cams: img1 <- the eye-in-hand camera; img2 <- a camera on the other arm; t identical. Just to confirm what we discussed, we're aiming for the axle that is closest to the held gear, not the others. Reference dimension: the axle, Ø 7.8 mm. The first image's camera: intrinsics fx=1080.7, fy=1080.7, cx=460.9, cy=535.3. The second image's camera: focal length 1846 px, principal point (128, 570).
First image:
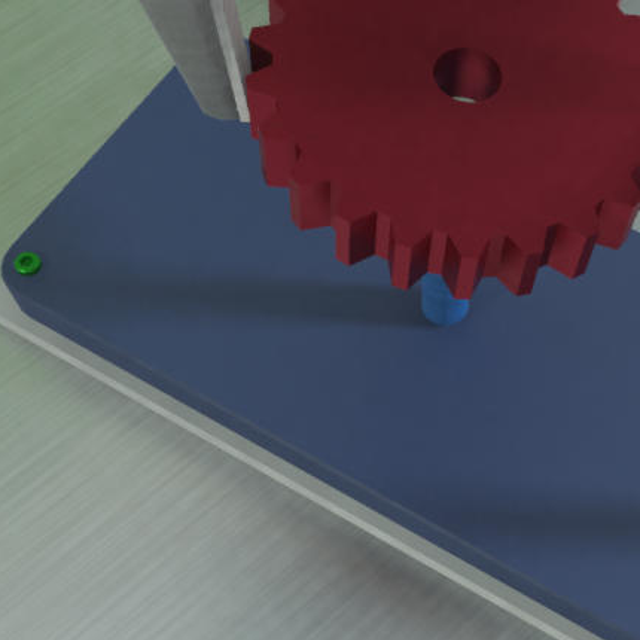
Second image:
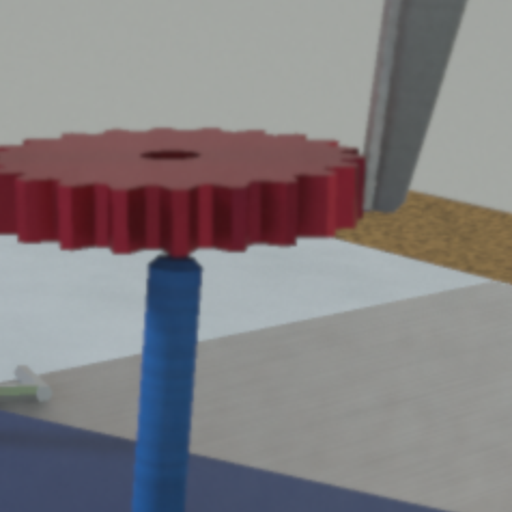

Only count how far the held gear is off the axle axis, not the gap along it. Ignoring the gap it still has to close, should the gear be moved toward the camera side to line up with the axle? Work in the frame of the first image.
No
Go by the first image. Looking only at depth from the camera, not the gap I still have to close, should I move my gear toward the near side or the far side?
Toward the far side.
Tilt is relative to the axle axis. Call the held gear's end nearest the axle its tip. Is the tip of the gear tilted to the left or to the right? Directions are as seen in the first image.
The tip is tilted to the left.
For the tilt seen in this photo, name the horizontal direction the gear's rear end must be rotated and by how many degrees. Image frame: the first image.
Left, 4°
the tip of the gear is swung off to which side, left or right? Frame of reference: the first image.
left
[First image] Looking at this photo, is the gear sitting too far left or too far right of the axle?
It's sitting too far right.
